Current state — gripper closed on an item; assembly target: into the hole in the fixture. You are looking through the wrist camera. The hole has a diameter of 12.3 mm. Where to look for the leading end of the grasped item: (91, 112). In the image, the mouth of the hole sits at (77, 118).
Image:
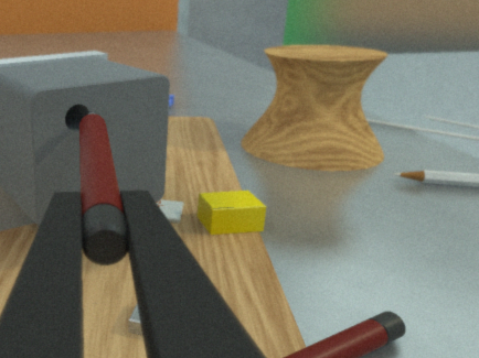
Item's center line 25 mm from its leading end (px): (92, 128)
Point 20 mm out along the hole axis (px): (100, 129)
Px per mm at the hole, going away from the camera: 2.0
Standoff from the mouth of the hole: 0.1 cm
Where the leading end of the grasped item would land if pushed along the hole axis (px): (89, 111)
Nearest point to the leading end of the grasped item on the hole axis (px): (79, 118)
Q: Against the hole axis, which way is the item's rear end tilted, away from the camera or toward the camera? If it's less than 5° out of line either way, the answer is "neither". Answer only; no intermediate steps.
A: Toward
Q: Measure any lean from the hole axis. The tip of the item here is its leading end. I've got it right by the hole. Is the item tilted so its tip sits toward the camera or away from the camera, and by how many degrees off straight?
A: Tip away from the camera, 24°
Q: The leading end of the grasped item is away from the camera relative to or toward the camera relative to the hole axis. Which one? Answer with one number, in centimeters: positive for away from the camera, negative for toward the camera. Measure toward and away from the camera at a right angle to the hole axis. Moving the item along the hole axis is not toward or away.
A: +0.4
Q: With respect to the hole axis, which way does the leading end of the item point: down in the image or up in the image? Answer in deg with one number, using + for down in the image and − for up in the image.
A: -13
